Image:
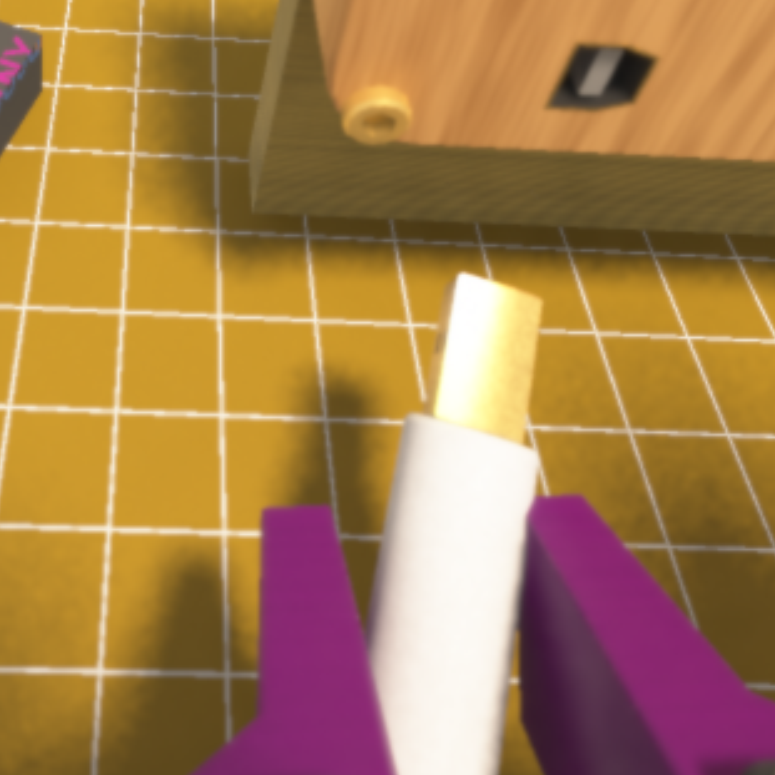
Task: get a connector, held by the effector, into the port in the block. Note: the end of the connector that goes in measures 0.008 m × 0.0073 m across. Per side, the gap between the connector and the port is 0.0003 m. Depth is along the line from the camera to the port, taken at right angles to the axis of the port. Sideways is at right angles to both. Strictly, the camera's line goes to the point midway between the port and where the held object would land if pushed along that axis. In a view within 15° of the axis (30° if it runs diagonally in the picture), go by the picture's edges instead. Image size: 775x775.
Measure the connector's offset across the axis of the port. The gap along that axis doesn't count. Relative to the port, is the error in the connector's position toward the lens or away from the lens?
Away from the lens
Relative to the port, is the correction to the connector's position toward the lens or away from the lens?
Toward the lens
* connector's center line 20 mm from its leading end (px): (454, 537)
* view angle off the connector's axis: 80.6°
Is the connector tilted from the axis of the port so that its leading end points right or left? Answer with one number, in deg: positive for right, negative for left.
26.1
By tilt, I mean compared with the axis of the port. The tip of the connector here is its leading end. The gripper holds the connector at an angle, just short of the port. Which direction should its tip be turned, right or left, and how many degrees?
Left, 26.1 degrees
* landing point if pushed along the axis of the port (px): (455, 152)
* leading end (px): (493, 289)
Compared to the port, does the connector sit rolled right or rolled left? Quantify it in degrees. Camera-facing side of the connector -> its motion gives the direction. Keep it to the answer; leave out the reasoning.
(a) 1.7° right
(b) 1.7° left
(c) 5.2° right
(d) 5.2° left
d
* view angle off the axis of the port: 52.1°
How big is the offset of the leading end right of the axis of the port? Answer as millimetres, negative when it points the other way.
-15.8
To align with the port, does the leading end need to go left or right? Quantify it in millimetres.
15.8 mm right
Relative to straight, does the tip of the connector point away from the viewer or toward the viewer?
toward
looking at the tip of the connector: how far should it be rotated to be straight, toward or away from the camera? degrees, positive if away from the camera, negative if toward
+16.2°
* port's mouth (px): (603, 78)
